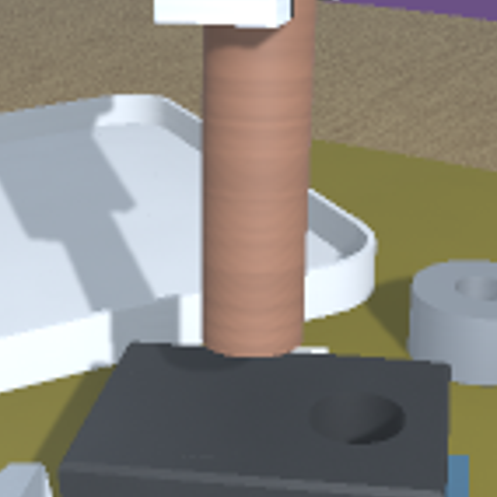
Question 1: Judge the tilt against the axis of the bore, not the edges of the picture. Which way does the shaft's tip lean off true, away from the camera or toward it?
Toward
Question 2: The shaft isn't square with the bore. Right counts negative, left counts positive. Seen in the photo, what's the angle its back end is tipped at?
-2°
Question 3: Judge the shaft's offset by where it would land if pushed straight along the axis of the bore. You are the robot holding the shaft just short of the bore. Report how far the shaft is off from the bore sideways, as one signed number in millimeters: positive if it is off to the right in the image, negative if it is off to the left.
-20 mm
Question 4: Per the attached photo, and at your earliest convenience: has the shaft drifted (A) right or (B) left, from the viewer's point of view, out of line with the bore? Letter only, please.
B
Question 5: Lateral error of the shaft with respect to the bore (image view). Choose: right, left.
Left
